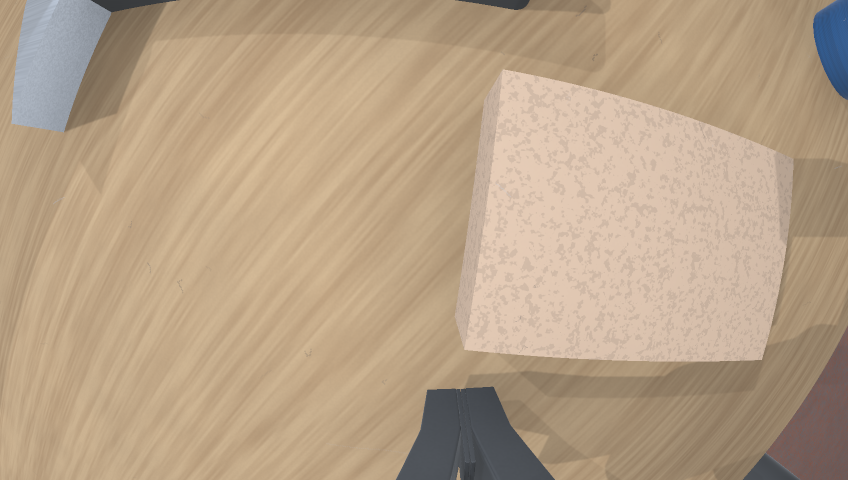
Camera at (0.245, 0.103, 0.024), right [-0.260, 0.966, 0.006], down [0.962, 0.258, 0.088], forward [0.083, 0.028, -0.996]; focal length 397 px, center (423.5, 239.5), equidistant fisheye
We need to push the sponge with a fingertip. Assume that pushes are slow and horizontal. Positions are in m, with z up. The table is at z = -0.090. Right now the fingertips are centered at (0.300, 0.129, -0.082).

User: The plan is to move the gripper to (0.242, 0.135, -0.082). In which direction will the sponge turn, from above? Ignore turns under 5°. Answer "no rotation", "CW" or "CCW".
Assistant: CW
